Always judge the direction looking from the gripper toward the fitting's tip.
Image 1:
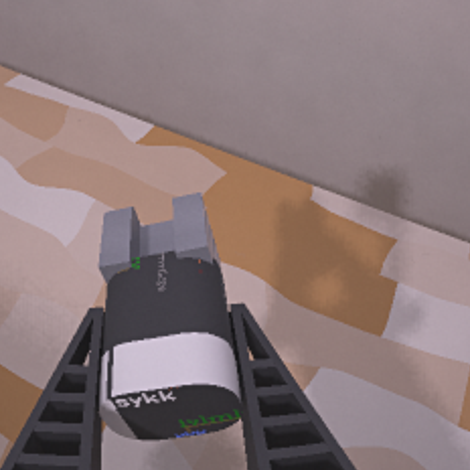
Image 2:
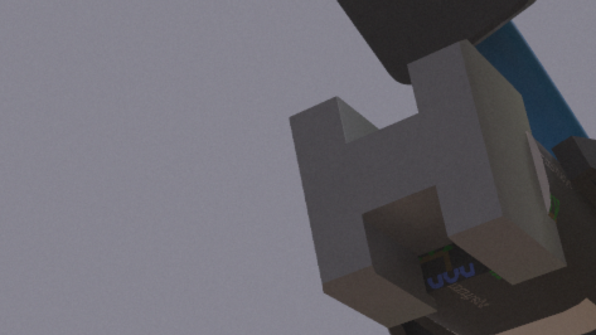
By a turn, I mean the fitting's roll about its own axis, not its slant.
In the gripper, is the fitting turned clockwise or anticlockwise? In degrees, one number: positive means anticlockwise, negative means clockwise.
14
